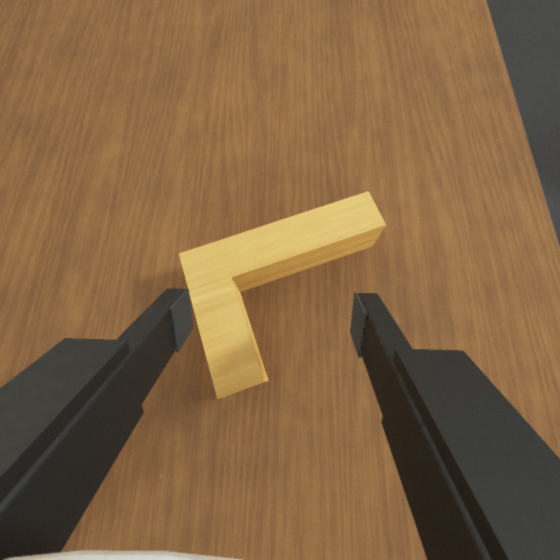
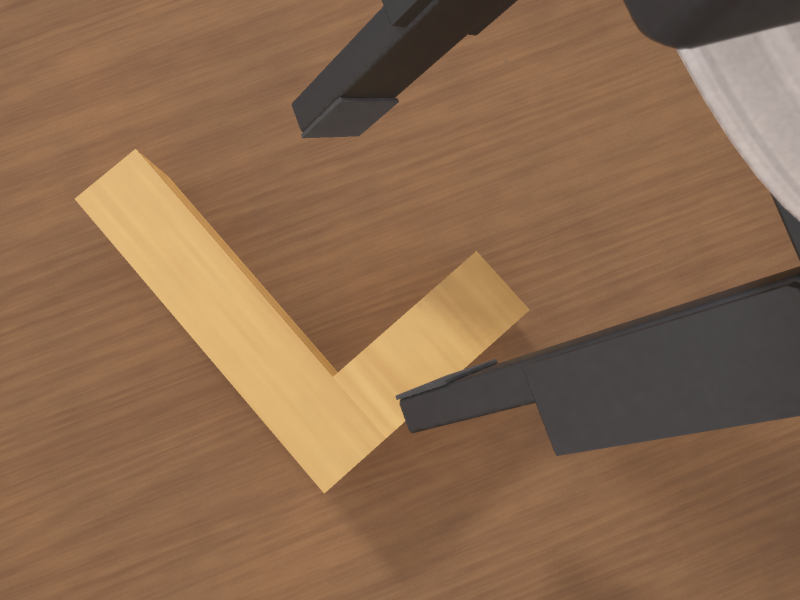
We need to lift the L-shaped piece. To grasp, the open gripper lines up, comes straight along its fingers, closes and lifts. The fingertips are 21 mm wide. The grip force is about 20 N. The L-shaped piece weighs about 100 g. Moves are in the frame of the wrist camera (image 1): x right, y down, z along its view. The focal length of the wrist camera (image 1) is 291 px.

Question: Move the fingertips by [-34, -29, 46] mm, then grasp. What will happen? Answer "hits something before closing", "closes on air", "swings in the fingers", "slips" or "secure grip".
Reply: hits something before closing

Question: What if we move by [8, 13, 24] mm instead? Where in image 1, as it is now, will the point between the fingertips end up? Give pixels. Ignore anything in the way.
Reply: [286, 329]

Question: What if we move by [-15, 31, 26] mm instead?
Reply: [245, 360]
